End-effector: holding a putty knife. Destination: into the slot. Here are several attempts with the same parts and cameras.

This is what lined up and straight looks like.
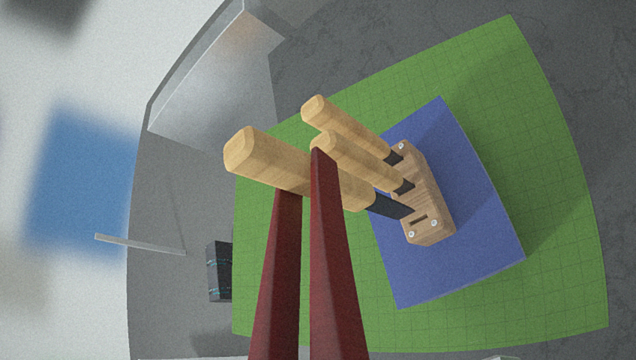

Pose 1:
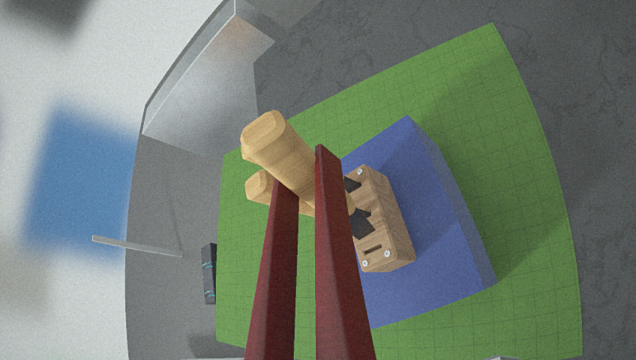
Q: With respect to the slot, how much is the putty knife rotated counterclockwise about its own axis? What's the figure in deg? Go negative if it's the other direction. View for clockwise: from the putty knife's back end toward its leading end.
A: +11

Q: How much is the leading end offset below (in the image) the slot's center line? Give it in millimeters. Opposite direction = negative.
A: -8.9

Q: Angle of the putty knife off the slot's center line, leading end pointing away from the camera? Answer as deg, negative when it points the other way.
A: +15

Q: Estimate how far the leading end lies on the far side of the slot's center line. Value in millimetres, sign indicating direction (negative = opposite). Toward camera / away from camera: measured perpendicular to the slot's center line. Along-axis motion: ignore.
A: +0.9

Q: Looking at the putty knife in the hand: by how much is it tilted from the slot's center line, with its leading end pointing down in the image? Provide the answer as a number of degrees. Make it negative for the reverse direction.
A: +10
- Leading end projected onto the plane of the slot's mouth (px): (373, 236)
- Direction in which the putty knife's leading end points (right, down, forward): [0.40, 0.42, 0.81]
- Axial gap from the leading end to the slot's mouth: 8.4 mm

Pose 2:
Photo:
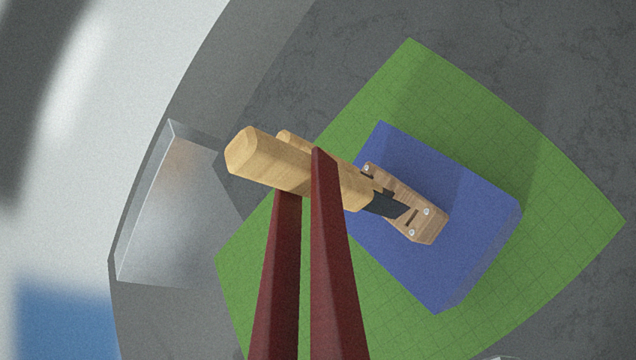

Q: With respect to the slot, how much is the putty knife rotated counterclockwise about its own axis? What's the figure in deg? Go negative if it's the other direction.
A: -21

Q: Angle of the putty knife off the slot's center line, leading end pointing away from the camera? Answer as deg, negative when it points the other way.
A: +2

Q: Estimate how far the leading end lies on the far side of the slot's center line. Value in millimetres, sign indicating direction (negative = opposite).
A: -4.4

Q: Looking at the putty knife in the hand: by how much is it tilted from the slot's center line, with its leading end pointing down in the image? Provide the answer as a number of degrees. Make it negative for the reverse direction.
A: 0
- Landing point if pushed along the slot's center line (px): (416, 219)
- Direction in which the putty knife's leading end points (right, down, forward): [0.63, 0.26, 0.73]
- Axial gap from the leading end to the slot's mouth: 24.1 mm
